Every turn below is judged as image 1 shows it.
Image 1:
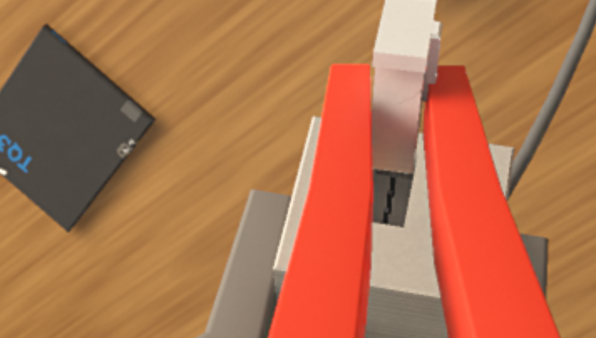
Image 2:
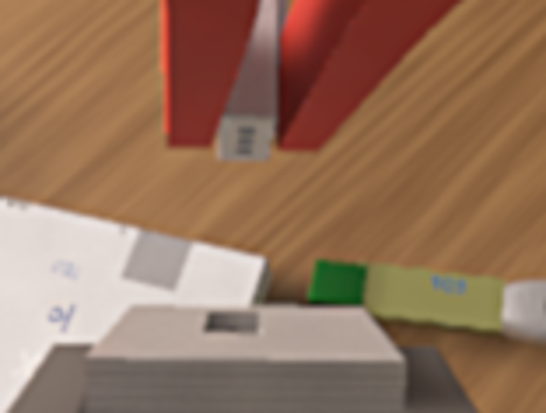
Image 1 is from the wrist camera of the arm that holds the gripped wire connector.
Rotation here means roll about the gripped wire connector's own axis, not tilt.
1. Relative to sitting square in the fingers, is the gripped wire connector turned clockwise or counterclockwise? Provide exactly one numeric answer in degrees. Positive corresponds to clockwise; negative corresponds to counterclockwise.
8
